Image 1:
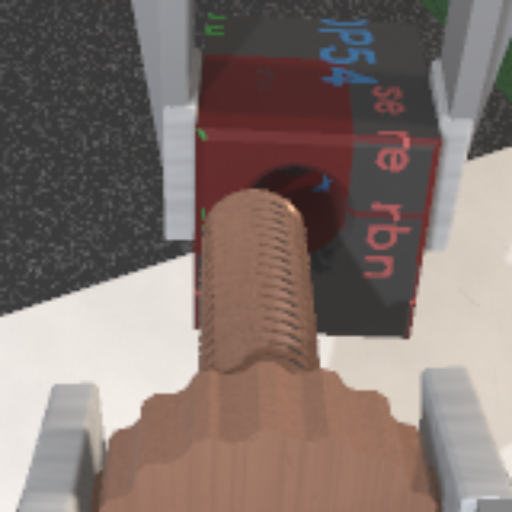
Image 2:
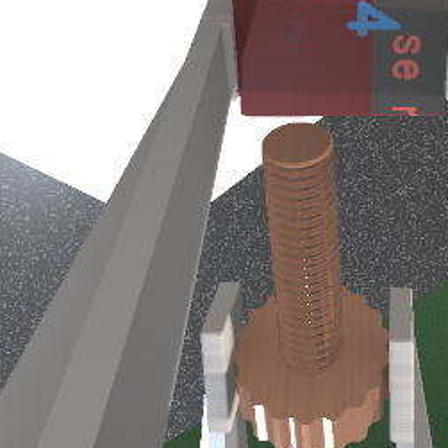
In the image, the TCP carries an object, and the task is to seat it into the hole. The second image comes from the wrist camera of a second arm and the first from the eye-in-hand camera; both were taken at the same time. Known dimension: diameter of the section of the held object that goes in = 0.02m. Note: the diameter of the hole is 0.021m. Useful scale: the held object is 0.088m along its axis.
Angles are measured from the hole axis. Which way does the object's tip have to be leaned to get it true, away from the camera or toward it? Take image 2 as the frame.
Toward

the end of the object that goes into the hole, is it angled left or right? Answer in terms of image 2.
left

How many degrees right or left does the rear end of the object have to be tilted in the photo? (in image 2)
2° left.

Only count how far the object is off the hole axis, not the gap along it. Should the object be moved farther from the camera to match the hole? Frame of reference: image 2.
Yes

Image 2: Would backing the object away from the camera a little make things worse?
No
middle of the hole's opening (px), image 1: (294, 216)
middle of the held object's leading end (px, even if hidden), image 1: (253, 233)
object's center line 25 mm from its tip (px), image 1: (256, 305)
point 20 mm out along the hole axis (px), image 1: (295, 272)
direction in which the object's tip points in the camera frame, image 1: [-0.02, -0.61, 0.79]
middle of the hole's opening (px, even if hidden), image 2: (328, 78)
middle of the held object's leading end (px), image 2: (297, 141)
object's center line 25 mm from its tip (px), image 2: (302, 216)
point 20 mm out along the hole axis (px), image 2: (329, 139)
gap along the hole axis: 15.9 mm
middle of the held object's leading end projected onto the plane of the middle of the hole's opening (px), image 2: (295, 91)
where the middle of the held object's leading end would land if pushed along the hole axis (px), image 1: (254, 189)

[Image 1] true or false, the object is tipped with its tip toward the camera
false

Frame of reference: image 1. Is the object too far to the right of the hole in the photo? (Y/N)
N
